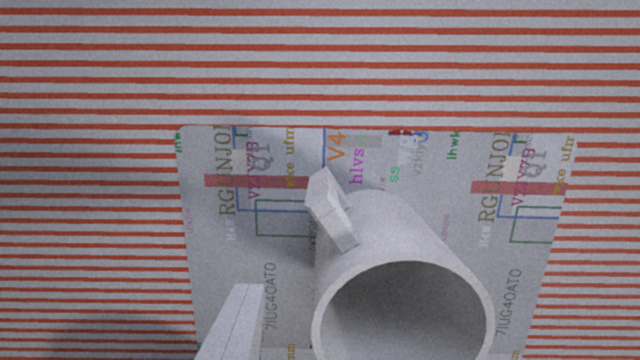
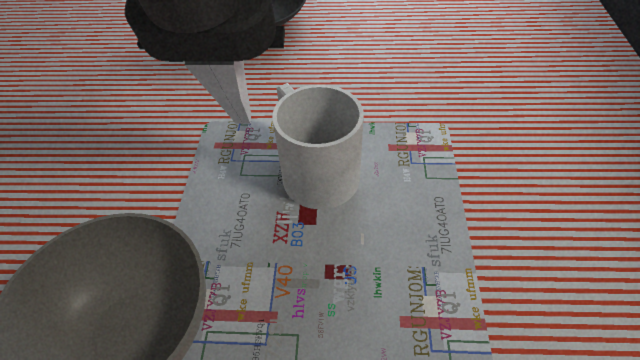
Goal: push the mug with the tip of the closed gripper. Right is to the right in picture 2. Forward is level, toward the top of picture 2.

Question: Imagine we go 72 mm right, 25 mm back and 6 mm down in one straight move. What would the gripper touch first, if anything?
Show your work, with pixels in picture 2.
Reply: Path of the gripper's tip: (243, 120) to (326, 143)
Height above the table: 68 mm to 62 mm
After 22 mm, a finger hits the mug at (272, 116).
Answer: The mug
